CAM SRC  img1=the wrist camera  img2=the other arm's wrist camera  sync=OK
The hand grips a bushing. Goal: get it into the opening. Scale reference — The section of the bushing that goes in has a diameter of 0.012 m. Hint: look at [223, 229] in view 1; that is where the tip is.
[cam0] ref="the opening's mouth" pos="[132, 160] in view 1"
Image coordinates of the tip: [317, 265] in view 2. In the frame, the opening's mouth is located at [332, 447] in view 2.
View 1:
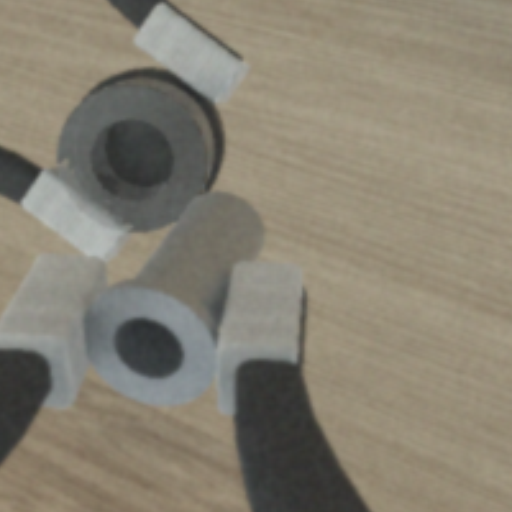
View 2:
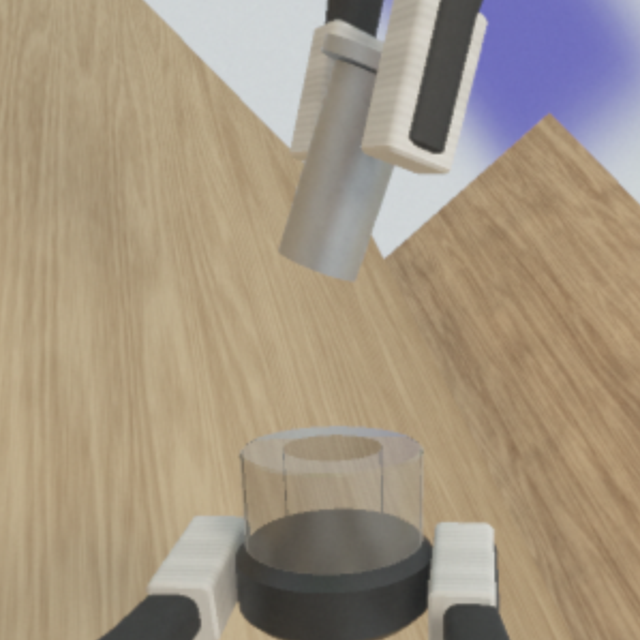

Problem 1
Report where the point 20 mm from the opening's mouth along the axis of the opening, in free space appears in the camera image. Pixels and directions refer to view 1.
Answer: [109, 182]
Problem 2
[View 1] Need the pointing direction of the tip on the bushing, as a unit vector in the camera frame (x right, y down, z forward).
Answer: [0.21, -0.46, 0.86]
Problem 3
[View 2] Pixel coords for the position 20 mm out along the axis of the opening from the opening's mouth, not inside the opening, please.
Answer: [328, 296]
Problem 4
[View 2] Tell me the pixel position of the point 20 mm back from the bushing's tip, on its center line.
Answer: [361, 126]
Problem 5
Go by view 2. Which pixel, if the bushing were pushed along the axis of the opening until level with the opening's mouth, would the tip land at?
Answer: [322, 418]
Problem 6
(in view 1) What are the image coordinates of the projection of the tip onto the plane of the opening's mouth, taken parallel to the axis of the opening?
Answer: [232, 197]
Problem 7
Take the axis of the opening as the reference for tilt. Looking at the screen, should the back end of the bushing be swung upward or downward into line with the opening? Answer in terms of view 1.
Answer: upward
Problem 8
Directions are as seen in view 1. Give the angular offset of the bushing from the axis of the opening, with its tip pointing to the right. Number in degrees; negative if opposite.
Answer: 14
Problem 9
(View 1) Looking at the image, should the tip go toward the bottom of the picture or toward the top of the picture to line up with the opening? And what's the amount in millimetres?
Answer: Up, 6.3 mm
